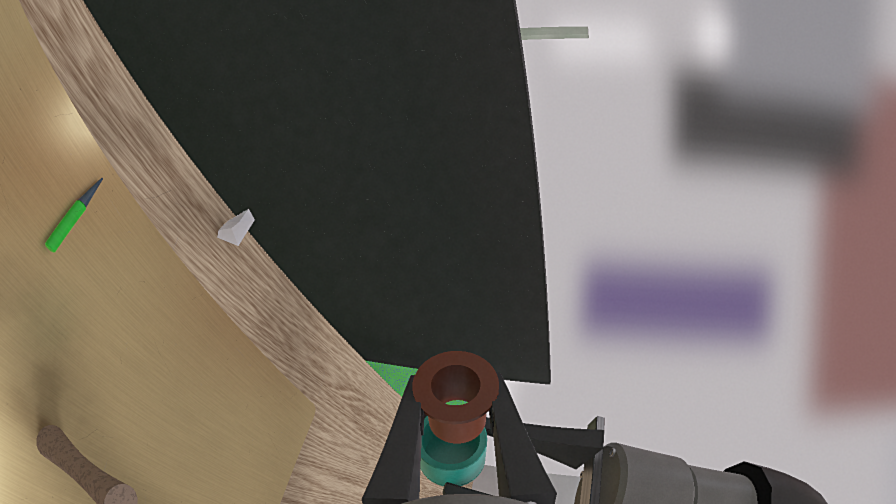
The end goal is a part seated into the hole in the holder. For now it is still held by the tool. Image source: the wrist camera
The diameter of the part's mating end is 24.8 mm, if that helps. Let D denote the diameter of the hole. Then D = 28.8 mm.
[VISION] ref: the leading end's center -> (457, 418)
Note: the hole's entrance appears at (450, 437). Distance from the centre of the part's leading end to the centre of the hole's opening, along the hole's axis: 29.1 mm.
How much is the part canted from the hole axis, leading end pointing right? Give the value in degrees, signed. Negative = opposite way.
1
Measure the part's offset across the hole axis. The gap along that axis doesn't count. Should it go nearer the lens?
No
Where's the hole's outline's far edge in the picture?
(449, 413)
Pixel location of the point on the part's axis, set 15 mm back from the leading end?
(456, 400)
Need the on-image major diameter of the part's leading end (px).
57
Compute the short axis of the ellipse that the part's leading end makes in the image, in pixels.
48
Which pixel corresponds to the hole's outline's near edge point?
(451, 464)
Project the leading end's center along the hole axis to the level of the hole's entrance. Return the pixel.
(458, 447)
